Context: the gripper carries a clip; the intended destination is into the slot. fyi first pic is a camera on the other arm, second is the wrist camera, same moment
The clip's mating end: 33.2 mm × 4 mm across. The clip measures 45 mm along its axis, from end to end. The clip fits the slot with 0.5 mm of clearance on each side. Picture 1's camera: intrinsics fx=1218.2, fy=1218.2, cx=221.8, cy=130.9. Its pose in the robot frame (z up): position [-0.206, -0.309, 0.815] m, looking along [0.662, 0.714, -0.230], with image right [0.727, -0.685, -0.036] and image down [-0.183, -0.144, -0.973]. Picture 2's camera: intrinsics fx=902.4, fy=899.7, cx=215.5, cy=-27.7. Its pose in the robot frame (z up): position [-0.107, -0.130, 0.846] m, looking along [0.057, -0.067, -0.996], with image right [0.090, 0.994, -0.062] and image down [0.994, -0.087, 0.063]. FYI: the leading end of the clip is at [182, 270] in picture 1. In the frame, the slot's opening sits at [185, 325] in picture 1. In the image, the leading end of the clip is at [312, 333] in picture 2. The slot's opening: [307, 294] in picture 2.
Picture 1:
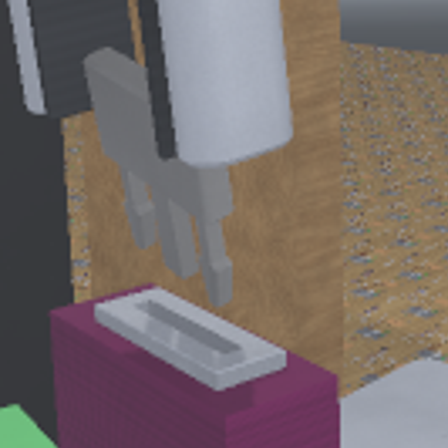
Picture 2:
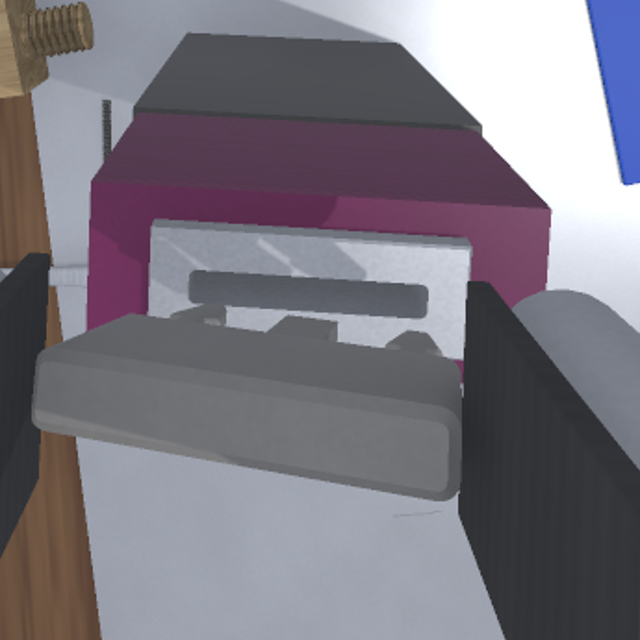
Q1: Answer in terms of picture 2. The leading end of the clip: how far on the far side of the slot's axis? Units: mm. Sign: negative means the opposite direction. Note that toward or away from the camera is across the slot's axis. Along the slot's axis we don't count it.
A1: 0.1
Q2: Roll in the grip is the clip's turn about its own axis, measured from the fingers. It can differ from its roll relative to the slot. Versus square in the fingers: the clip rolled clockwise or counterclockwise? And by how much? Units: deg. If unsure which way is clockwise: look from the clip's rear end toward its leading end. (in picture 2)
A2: clockwise, 2°
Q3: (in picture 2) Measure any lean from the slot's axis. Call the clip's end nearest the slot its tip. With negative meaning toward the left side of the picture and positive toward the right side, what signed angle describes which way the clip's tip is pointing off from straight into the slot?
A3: +10°
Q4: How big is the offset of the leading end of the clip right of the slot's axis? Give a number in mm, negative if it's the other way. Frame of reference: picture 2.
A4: 0.2
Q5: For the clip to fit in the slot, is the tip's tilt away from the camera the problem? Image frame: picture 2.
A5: Yes
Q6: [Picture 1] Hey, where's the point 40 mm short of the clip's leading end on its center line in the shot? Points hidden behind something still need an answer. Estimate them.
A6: [151, 103]
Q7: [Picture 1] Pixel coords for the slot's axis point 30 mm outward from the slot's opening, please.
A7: [178, 186]
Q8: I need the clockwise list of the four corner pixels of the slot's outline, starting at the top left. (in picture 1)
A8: [131, 305], [150, 299], [244, 347], [223, 354]
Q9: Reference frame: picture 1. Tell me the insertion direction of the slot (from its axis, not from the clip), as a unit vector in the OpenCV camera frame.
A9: [0.04, 0.97, 0.23]
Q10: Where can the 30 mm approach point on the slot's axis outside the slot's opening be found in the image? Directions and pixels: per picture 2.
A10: [317, 407]
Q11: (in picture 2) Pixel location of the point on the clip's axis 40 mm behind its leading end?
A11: [243, 407]
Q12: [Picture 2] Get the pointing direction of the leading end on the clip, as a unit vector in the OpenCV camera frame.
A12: [0.25, 0.21, 0.94]
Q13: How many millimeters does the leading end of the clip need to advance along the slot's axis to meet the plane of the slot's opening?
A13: 12.1 mm
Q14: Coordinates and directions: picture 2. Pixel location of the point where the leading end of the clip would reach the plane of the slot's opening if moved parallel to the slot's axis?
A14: [308, 294]
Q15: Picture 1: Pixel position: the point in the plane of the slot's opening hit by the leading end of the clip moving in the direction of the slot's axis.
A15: [184, 325]
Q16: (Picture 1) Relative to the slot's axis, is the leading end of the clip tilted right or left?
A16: right
